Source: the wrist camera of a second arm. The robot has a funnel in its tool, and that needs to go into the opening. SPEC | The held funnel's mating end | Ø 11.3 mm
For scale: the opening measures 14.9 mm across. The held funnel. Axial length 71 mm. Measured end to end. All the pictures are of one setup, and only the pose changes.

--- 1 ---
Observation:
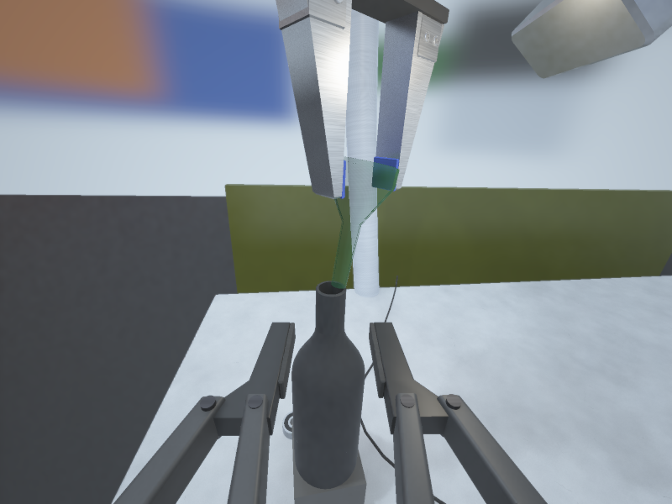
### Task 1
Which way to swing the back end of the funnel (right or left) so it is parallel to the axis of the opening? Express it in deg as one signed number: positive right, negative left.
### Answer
-9

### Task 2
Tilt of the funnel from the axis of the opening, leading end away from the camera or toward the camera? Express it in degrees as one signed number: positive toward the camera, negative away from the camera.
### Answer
8
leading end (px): (338, 285)
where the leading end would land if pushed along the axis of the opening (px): (338, 287)
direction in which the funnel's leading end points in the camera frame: [-0.19, 0.95, 0.25]

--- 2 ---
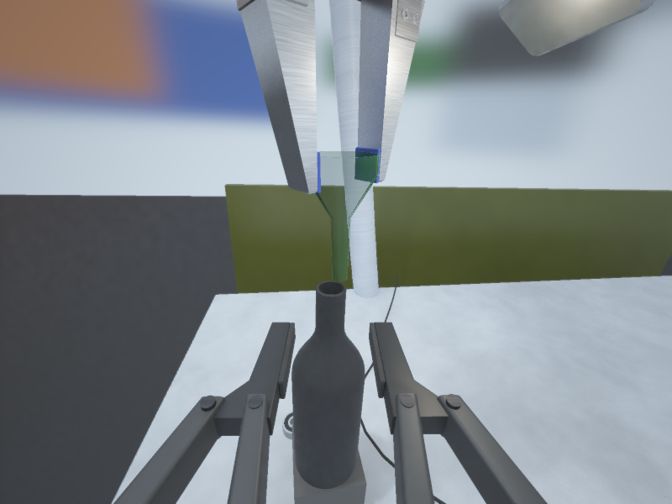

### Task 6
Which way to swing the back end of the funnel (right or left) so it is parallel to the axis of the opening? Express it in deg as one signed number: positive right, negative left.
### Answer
2

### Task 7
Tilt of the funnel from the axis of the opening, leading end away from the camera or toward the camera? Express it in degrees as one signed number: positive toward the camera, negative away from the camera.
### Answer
-1
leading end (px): (339, 278)
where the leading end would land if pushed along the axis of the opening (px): (339, 284)
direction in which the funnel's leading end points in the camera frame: [-0.01, 0.91, 0.40]

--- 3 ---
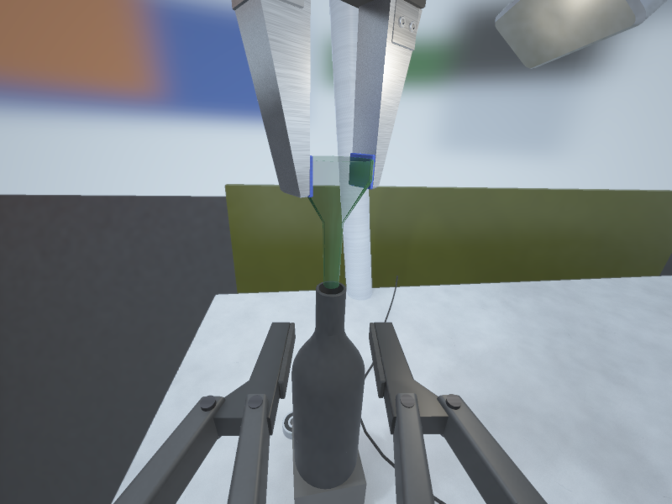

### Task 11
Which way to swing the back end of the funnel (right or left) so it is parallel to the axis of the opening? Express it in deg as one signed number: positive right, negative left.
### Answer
0

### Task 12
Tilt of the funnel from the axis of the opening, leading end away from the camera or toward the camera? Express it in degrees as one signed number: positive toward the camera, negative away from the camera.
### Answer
0
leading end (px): (331, 284)
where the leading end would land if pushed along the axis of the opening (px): (331, 287)
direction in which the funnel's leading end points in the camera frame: [-0.04, 0.92, 0.38]

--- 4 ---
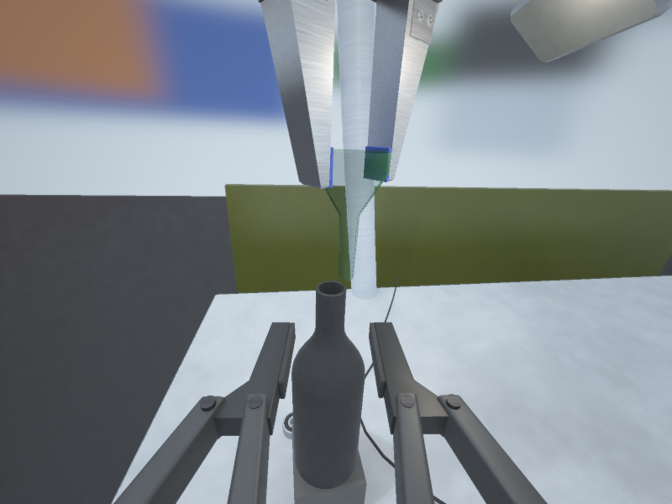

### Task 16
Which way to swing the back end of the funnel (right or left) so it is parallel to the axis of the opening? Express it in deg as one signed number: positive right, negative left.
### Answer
0

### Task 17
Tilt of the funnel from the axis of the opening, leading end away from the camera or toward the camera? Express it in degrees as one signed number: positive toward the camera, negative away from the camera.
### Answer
0
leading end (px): (345, 277)
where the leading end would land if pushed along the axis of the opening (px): (345, 285)
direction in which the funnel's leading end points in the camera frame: [-0.04, 0.92, 0.38]

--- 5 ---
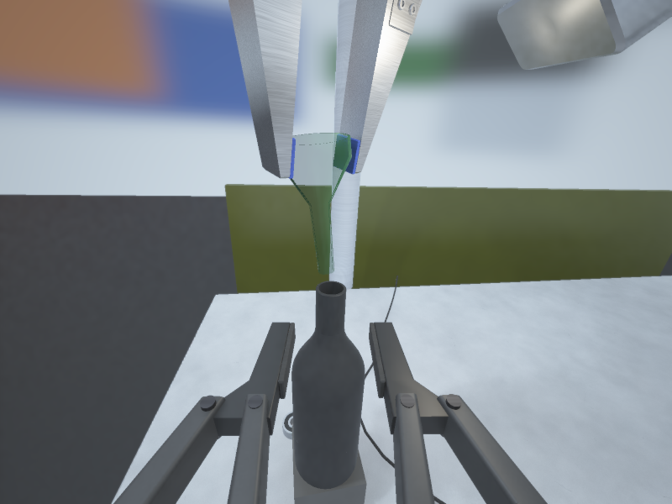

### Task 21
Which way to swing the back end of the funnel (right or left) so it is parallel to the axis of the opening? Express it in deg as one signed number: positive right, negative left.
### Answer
7

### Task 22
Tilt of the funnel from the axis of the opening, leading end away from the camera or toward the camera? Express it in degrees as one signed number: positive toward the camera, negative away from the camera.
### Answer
8
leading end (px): (326, 271)
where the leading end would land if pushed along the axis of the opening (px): (326, 289)
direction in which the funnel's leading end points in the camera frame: [0.08, 0.96, 0.25]

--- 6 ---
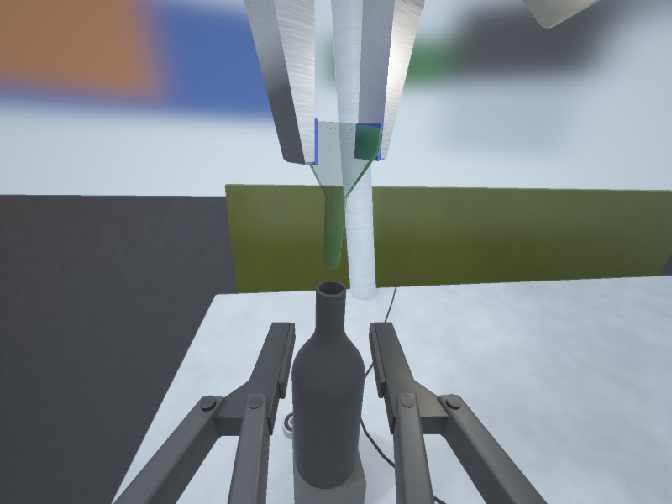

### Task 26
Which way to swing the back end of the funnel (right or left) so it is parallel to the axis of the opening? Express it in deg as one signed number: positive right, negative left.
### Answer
-2

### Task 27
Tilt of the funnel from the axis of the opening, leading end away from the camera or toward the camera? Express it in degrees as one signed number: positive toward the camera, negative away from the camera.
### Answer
2
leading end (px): (331, 265)
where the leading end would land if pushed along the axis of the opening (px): (330, 291)
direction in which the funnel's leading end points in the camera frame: [-0.08, 0.93, 0.35]

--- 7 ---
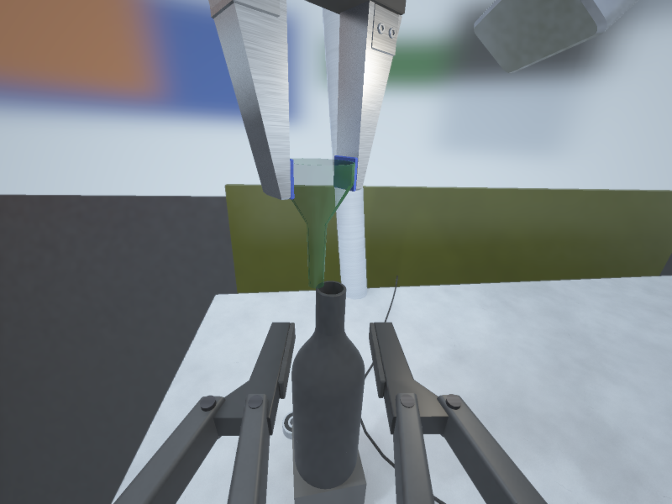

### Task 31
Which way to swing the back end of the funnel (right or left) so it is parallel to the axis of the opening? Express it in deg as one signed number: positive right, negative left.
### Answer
0

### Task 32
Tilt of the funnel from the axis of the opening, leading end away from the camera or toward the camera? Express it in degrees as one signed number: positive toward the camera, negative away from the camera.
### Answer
0
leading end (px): (316, 284)
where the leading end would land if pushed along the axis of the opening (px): (316, 285)
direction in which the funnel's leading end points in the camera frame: [-0.04, 0.92, 0.39]

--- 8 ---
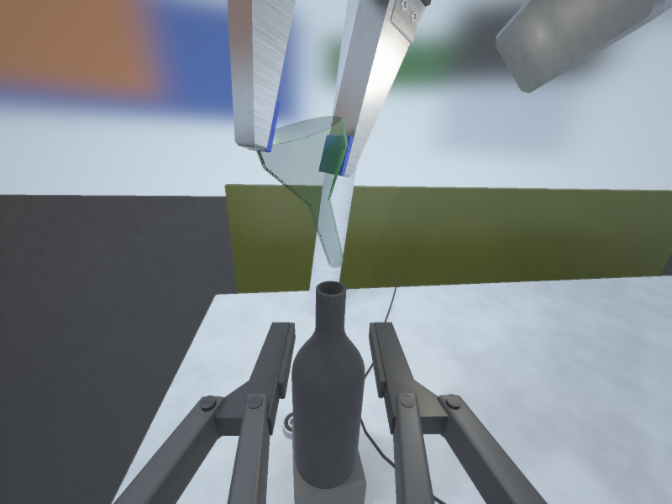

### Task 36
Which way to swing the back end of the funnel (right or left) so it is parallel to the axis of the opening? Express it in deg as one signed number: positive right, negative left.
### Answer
15

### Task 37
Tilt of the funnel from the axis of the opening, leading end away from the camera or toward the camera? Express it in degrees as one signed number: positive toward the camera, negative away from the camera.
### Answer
-13
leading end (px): (336, 262)
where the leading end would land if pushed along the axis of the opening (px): (335, 290)
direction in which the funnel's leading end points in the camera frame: [0.22, 0.80, 0.56]
